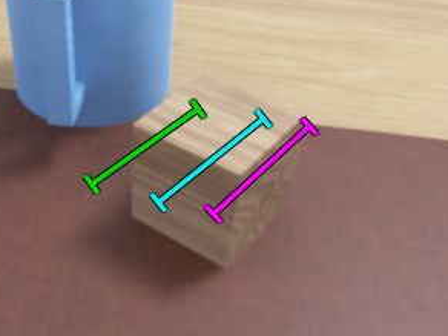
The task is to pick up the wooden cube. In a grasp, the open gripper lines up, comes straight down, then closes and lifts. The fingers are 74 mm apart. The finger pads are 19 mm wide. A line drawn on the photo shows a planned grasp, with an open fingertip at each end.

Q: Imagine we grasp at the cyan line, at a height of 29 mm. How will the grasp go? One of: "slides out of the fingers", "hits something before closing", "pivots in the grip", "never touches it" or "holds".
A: holds
